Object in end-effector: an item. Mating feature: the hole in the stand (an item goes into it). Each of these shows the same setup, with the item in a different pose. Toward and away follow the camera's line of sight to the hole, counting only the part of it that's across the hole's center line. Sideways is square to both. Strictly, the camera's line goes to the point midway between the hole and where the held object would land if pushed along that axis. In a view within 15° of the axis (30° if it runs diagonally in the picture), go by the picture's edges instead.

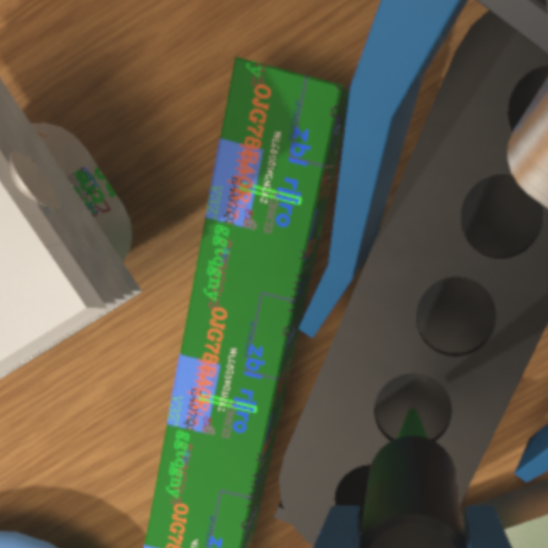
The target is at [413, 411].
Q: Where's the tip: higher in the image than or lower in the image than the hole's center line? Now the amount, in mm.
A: Higher, 2.1 mm

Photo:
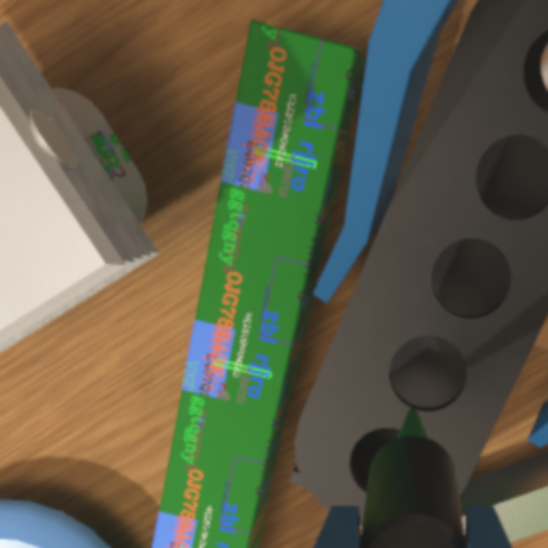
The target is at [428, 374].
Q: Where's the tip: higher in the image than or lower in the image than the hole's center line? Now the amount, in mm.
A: Lower, 6.0 mm

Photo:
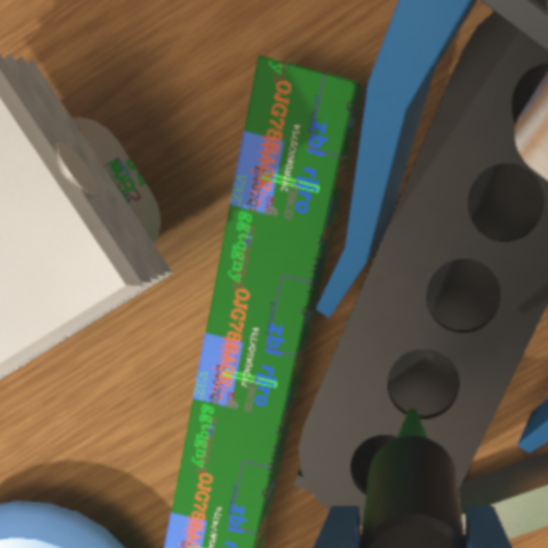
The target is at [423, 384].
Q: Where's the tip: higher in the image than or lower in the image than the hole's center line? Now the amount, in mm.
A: 0.0 mm

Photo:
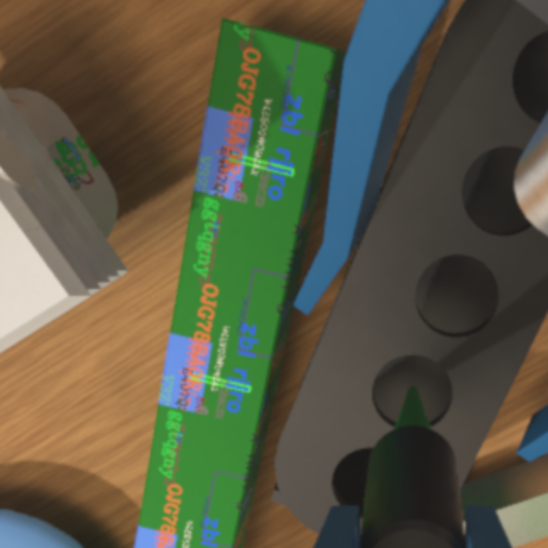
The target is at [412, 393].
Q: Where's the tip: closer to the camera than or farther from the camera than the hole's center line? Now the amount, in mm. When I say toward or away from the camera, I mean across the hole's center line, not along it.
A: Closer, 1.7 mm

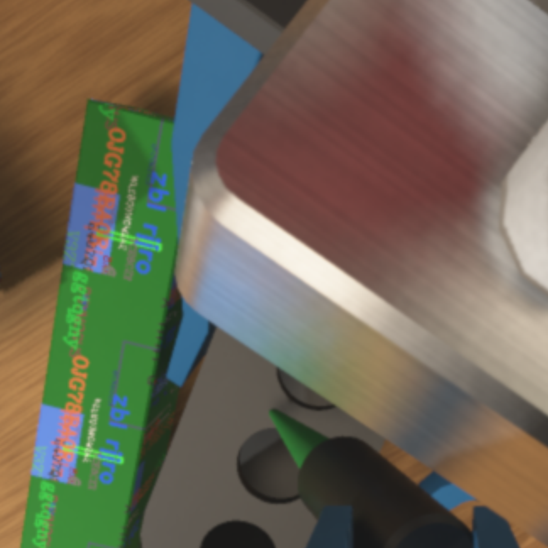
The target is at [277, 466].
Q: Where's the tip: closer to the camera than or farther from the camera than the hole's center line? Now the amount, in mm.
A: Closer, 12.0 mm
